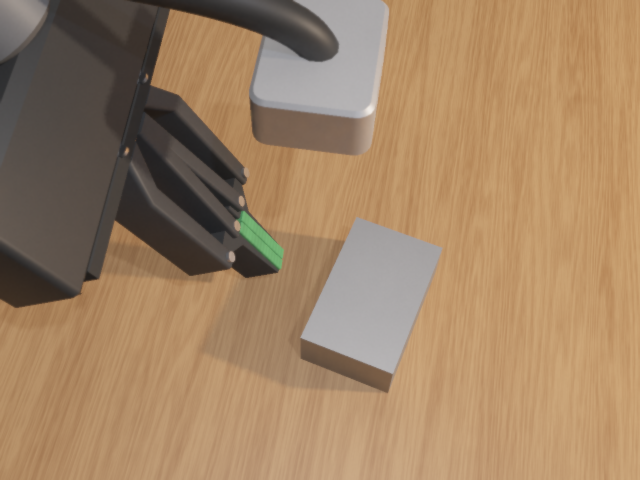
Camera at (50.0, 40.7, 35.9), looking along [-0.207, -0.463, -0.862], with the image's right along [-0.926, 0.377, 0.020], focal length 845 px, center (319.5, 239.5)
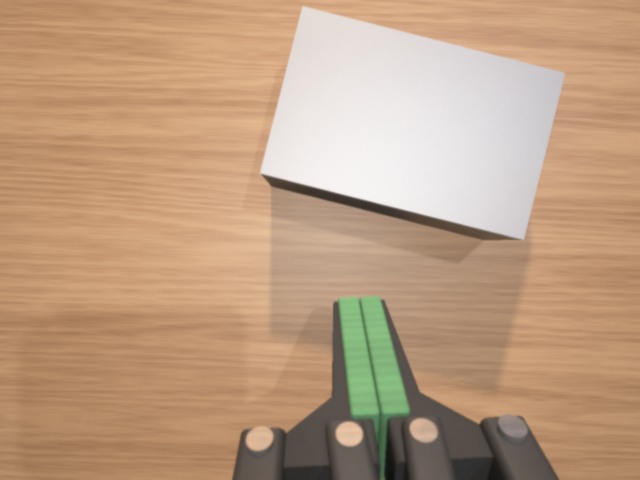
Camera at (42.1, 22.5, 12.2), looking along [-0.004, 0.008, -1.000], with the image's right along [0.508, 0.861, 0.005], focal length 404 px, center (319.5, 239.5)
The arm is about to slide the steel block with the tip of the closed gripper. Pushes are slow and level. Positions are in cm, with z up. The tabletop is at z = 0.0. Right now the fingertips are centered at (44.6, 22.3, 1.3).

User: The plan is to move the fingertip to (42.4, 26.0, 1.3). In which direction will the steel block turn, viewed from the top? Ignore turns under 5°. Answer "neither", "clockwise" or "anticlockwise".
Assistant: anticlockwise

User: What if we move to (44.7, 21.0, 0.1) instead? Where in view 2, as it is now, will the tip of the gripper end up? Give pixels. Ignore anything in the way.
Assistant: (317, 344)
